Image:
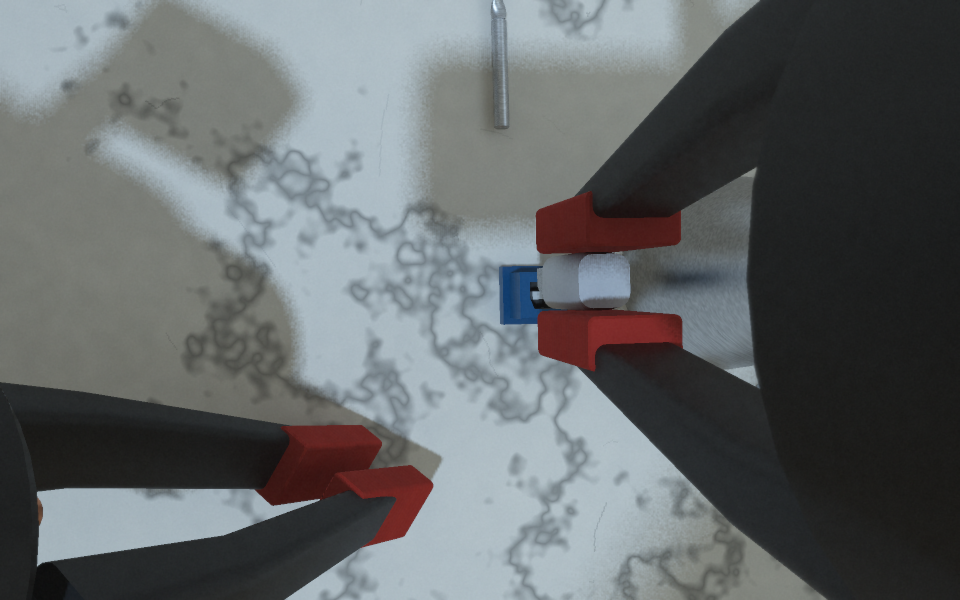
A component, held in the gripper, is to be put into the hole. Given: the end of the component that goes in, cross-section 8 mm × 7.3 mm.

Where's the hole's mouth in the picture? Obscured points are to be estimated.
(544, 295)

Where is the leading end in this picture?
(552, 282)

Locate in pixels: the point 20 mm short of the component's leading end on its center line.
(578, 281)

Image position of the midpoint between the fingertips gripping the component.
(575, 281)

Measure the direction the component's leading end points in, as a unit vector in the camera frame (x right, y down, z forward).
[-0.20, -0.01, 0.98]

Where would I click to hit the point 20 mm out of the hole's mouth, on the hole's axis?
(565, 295)

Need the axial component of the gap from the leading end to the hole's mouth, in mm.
25.9

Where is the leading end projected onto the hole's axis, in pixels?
(572, 296)

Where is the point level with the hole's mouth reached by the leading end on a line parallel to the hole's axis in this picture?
(526, 283)

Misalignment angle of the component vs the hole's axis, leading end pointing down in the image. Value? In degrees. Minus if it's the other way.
0

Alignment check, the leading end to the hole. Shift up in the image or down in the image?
down

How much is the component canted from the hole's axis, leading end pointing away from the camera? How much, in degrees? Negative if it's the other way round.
0

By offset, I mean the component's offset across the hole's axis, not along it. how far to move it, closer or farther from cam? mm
farther, 5.2 mm
